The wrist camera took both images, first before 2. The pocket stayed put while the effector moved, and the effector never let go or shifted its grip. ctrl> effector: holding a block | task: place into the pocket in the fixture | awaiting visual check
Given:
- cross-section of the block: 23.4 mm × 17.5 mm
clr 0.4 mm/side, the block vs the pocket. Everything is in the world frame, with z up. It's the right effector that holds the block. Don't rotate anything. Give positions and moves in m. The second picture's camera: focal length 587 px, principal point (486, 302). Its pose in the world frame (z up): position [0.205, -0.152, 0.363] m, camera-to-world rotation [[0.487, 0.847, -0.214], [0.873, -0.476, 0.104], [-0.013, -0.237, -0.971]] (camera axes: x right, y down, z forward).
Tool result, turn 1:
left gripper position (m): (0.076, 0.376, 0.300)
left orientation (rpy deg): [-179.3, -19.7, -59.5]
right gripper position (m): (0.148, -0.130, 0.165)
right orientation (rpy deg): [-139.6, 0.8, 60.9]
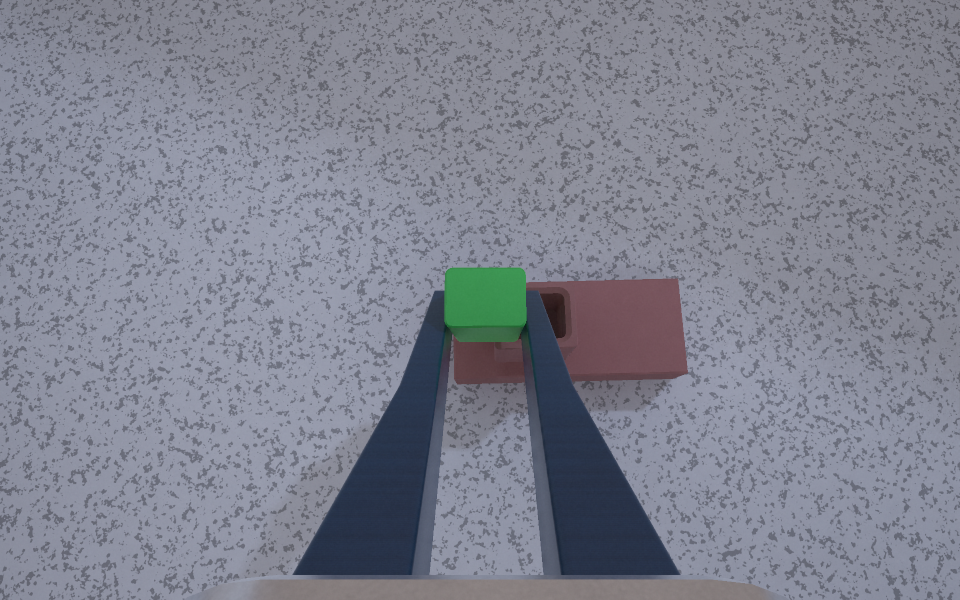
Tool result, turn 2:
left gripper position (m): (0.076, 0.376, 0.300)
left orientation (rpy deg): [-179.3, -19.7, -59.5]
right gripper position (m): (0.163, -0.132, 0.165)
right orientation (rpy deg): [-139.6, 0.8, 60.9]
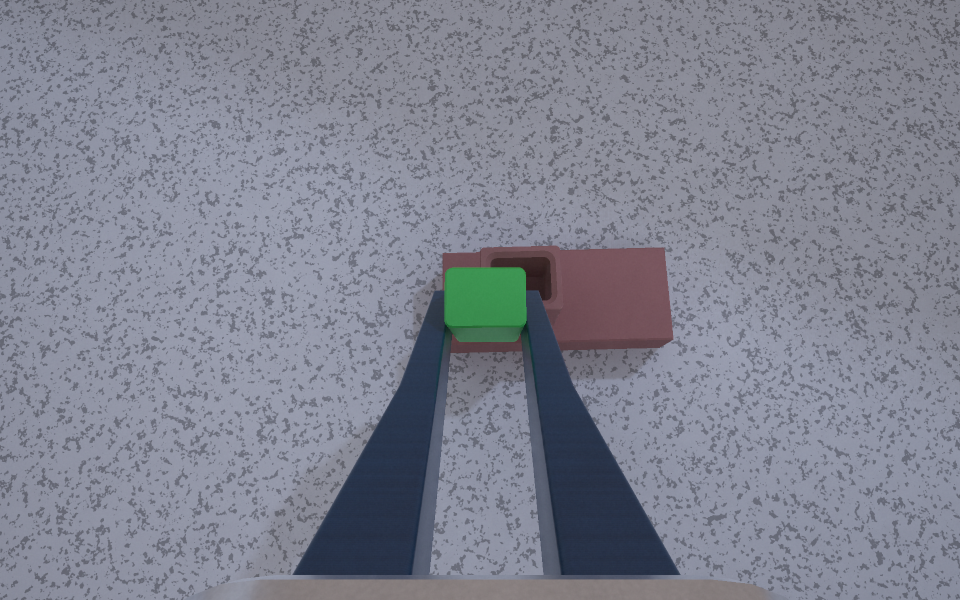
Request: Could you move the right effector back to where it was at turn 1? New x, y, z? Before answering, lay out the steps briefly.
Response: Now at (0.163, -0.132, 0.165)
Move by (-0.015, 0.002, 0.000)
x: 0.163 - 0.015 = 0.148
y: -0.132 + 0.002 = -0.130
z: 0.165 + 0.000 = 0.165
Final answer: (0.148, -0.130, 0.165)
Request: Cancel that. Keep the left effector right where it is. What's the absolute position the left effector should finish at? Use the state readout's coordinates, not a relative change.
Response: (0.076, 0.376, 0.300)
